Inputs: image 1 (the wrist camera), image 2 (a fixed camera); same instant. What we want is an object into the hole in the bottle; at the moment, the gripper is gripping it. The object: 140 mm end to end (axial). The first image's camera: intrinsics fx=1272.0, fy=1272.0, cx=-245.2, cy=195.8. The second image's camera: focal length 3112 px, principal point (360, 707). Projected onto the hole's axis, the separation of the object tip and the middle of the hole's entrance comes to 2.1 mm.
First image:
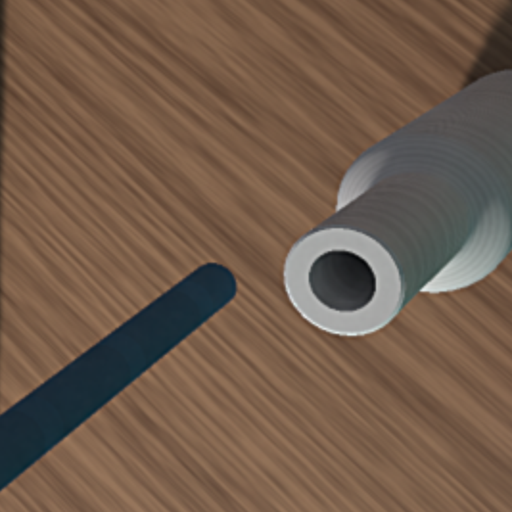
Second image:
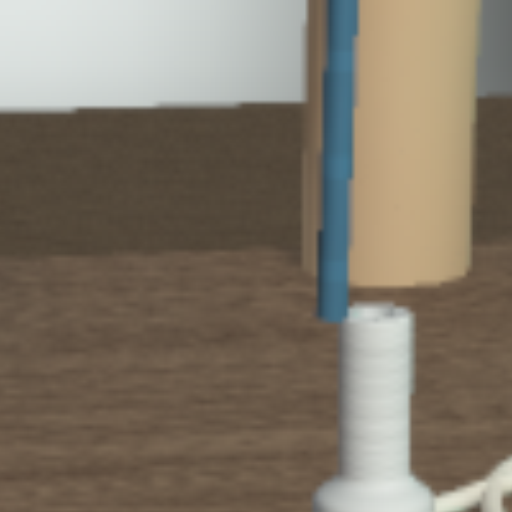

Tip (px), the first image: (214, 284)
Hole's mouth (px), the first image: (341, 281)
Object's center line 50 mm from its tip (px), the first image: (16, 439)
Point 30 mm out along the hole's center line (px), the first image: (250, 357)
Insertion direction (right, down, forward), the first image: [0.65, -0.21, 0.73]
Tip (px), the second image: (331, 317)
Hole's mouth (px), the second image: (374, 312)
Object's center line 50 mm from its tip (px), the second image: (340, 44)
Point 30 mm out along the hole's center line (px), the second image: (375, 152)
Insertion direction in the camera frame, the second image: [-0.01, 0.93, 0.36]
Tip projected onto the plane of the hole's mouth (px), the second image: (331, 329)
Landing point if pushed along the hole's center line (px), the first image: (221, 279)
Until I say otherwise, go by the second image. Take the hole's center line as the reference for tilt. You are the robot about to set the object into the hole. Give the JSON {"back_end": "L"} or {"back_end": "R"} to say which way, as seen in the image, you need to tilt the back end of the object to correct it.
{"back_end": "L"}
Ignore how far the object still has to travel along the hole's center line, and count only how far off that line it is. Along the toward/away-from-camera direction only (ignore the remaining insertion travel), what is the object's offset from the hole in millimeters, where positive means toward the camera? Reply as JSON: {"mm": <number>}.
{"mm": 12.4}
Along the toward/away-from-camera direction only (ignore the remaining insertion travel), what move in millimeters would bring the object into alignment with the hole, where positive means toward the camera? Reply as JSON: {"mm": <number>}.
{"mm": -12.4}
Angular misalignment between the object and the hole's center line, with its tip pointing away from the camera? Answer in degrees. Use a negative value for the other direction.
2
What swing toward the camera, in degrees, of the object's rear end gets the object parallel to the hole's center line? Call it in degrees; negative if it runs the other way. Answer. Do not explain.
-2
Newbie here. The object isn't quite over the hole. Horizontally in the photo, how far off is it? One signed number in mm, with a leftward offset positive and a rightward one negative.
+8.0 mm
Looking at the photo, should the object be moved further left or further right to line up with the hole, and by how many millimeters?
Further right, 8.0 mm
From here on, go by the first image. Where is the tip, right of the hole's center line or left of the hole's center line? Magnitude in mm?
Left, 14.4 mm
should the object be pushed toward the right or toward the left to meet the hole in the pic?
toward the right
